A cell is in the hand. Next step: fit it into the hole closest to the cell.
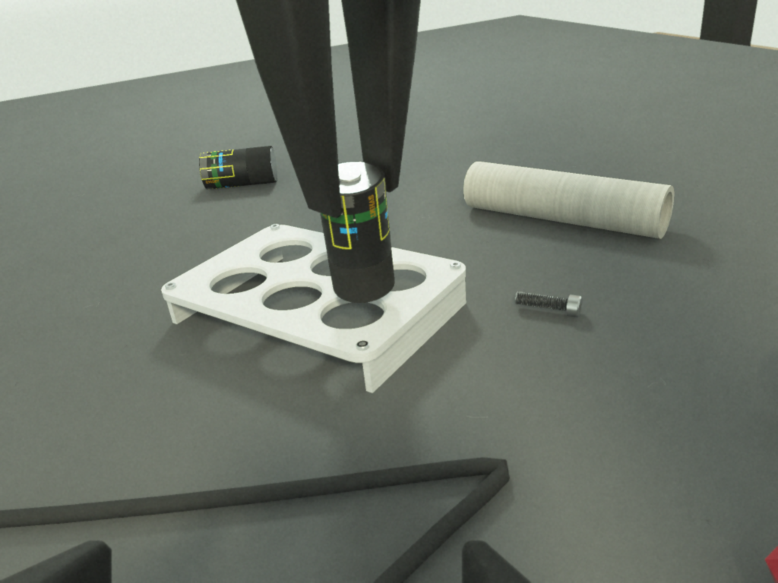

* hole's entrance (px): (352, 310)
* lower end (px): (363, 284)
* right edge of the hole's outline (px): (384, 306)
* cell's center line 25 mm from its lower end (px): (357, 233)
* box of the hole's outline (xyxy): [319, 294, 384, 327]
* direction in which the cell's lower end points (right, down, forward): [0.08, 0.79, 0.61]
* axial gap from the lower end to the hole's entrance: 8.1 mm
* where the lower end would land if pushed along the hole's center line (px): (365, 300)

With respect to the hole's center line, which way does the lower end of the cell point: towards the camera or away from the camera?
away

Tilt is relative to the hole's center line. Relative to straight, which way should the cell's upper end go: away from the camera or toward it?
Its upper end should go away from the camera.

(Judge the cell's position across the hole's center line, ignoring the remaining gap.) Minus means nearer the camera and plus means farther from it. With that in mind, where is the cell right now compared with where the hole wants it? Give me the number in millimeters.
+6.5 mm

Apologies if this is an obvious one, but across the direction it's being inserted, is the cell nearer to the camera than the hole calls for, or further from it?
further

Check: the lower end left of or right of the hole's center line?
right

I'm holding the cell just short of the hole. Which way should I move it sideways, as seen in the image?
Left.
